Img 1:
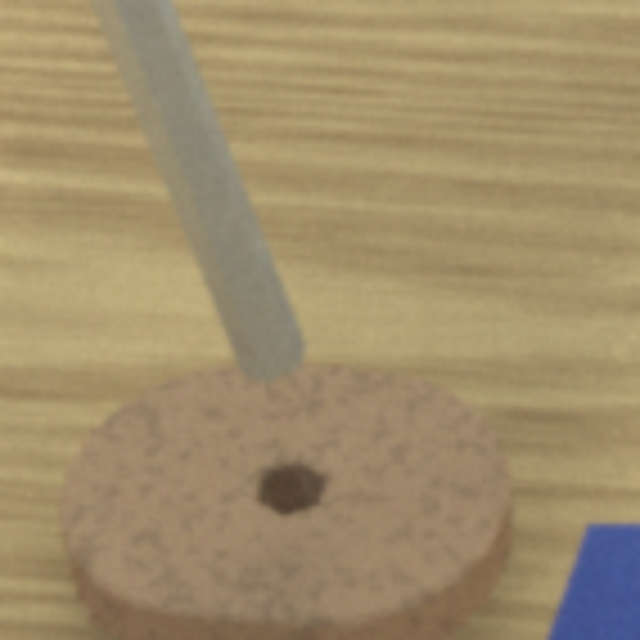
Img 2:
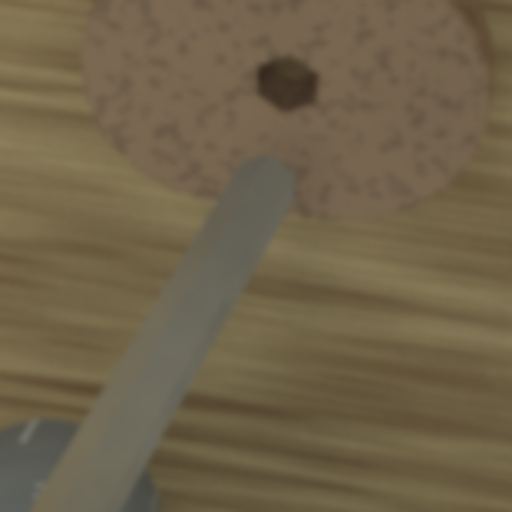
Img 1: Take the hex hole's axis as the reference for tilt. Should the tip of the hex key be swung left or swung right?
It should be swung left.
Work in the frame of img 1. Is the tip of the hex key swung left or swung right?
It's swung right.
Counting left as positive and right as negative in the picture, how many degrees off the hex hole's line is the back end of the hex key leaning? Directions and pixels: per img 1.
11°
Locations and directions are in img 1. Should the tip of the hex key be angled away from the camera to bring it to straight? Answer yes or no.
yes
